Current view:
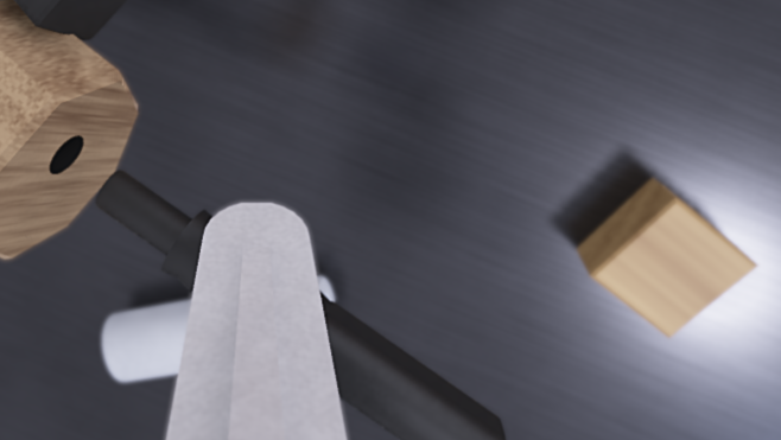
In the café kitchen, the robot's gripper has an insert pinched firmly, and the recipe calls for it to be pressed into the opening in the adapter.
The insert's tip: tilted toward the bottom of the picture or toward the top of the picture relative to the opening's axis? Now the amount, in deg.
4° down
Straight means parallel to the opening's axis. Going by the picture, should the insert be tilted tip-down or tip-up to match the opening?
tip-up
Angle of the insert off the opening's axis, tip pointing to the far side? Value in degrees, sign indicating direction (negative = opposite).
-4
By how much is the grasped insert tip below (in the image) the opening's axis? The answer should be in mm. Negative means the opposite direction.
-0.2
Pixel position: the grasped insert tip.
(108, 187)
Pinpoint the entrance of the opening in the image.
(66, 155)
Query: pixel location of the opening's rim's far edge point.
(74, 161)
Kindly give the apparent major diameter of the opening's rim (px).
48
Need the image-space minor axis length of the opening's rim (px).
21
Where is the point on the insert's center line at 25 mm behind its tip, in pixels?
(262, 296)
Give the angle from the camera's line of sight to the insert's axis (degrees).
74
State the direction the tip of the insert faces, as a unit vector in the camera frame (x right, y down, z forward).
[-0.82, -0.57, 0.06]
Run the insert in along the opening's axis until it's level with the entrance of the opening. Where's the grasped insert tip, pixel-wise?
(67, 154)
